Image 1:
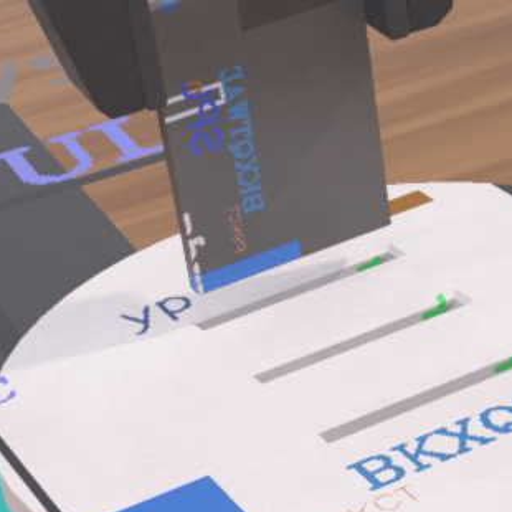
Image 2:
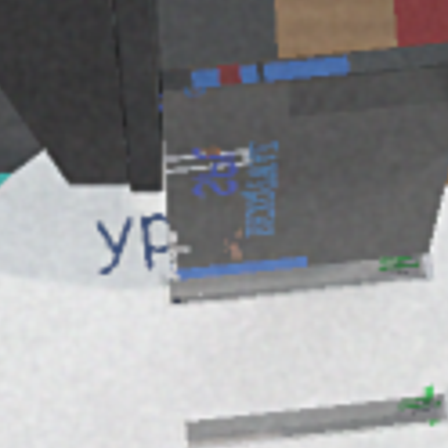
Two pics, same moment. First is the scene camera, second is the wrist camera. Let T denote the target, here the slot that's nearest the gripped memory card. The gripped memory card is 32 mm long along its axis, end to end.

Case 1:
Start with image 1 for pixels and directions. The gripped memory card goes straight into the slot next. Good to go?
Yes. It's lined up and straight, so guide it straight in.
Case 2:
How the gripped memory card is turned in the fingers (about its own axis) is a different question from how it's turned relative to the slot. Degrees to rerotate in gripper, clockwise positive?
+6°
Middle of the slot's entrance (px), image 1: (297, 286)
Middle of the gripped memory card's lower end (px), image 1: (292, 257)
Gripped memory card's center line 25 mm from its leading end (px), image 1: (258, 41)
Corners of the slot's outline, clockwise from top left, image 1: (193, 318), (387, 246), (398, 254), (203, 327)
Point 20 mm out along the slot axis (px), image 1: (270, 118)
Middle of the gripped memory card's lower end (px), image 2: (299, 257)
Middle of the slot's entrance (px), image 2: (297, 275)
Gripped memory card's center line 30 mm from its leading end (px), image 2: (315, 80)
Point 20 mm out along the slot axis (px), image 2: (307, 169)
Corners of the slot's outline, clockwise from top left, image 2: (167, 276), (423, 249), (426, 274), (170, 301)
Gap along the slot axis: 3.6 mm
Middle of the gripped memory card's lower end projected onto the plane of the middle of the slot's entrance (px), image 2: (297, 275)
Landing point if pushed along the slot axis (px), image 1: (297, 286)
